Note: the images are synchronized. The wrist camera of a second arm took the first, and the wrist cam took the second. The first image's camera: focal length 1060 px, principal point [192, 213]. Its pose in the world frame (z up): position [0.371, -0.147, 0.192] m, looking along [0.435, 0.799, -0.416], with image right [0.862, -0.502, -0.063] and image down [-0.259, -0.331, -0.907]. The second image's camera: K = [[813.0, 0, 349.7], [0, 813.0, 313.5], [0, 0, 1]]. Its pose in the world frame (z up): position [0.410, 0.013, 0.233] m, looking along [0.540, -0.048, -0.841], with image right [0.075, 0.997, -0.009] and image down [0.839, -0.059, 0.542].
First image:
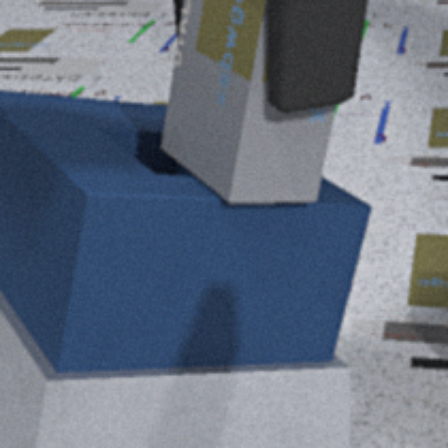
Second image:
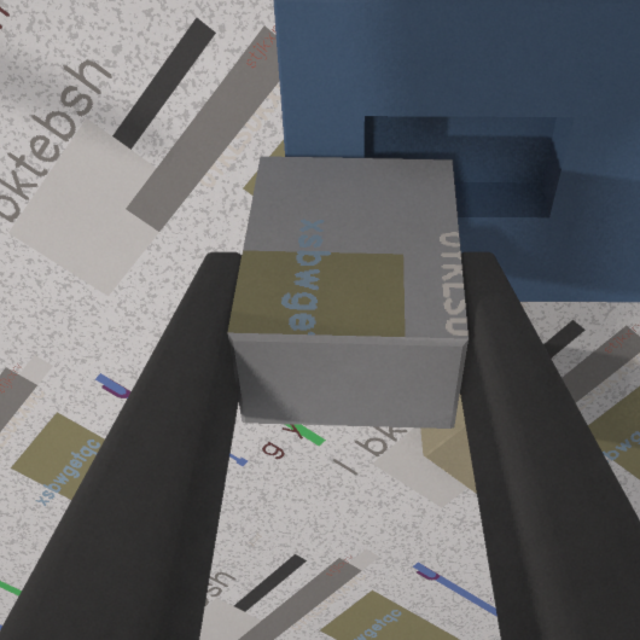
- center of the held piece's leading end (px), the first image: [235, 176]
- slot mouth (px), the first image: [169, 152]
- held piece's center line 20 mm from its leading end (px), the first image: [254, 71]
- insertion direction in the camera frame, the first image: [-0.19, 0.94, 0.29]
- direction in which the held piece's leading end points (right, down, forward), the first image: [-0.16, 0.93, 0.34]
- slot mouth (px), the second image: [462, 169]
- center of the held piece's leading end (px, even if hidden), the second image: [355, 202]
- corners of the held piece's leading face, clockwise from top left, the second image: [265, 157], [446, 161], [438, 244], [272, 240]
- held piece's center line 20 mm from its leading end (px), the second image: [351, 292]
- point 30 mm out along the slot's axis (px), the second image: [481, 320]
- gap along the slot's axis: 0.9 mm
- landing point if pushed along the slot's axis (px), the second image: [355, 198]
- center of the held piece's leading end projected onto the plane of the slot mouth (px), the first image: [234, 181]
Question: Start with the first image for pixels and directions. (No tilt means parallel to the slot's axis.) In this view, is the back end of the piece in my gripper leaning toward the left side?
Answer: Yes
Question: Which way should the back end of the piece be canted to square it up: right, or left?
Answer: It should be canted right.
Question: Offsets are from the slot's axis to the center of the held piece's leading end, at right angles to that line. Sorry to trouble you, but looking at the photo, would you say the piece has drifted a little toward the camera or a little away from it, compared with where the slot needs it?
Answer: toward
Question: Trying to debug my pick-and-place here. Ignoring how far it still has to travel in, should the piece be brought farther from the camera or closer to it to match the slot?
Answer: Farther
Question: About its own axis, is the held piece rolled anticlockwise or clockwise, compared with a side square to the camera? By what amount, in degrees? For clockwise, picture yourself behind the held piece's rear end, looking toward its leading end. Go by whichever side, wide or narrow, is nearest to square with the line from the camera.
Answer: 31° anticlockwise
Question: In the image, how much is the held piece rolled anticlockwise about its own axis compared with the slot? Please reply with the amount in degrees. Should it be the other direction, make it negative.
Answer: 0
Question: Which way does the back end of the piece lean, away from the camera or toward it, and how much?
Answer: Toward the camera, 3 degrees.
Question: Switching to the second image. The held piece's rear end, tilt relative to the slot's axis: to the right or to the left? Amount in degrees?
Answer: 1° left
